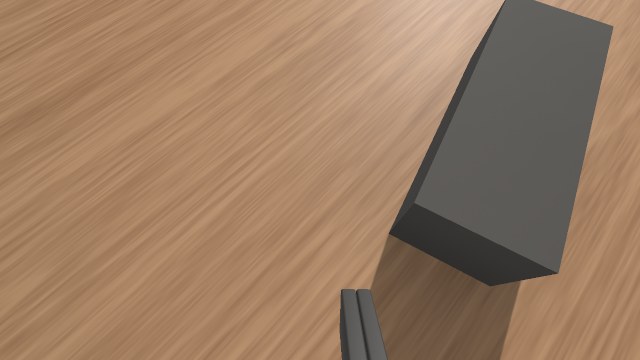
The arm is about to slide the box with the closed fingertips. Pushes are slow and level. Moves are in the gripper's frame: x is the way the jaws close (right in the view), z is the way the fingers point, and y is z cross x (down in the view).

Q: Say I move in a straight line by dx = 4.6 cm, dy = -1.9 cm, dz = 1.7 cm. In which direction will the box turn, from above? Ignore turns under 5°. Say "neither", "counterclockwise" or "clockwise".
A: counterclockwise
